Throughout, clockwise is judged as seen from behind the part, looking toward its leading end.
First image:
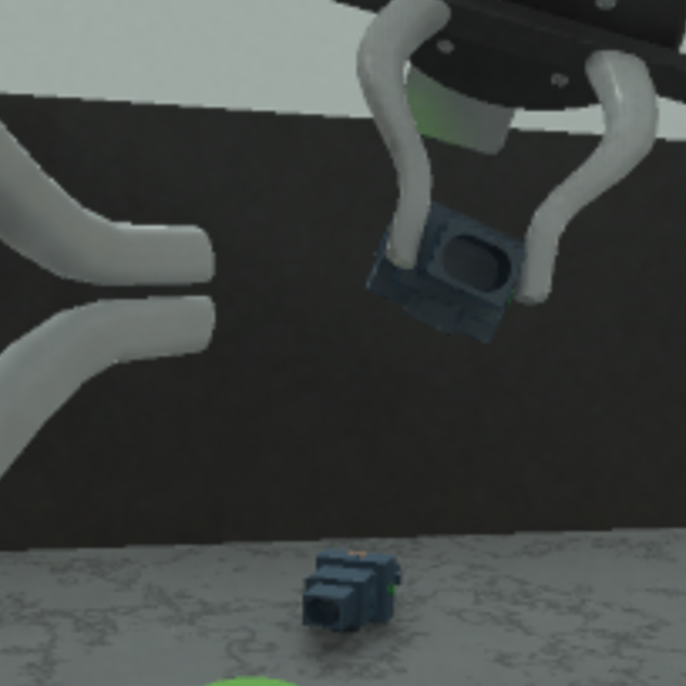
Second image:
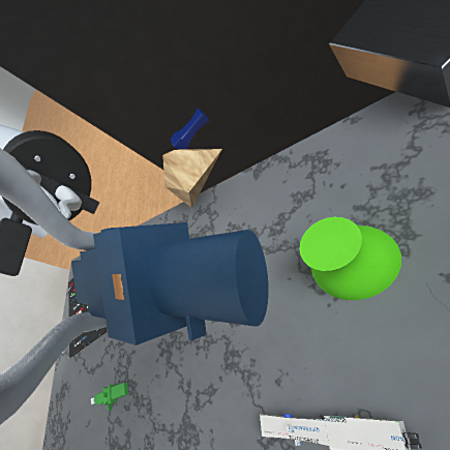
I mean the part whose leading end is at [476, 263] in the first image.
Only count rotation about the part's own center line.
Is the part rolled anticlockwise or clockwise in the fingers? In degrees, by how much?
Anticlockwise, 8.5°

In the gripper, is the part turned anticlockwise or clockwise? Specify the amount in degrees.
Anticlockwise, 8.5°
